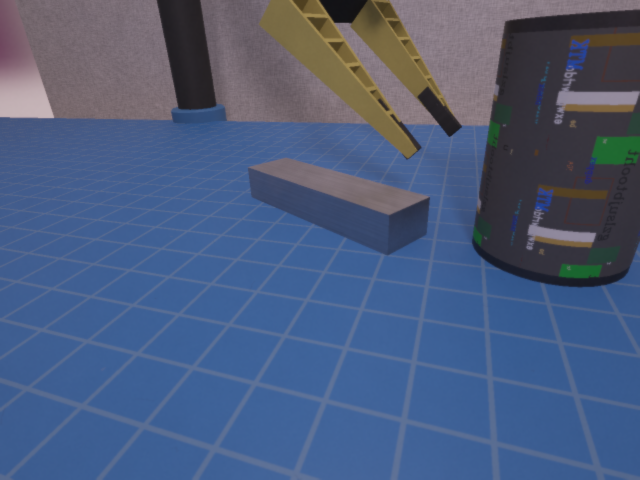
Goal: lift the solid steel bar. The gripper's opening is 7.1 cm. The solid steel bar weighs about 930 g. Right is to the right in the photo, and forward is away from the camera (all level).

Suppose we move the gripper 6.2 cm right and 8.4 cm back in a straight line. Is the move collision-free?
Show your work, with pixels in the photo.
Path of the gripper's tip: (437, 141) to (603, 173)
Height above the table: 4.0 cm to 4.0 cm
After 4.6 cm, a finger hits the can at (486, 162).
Answer: No.
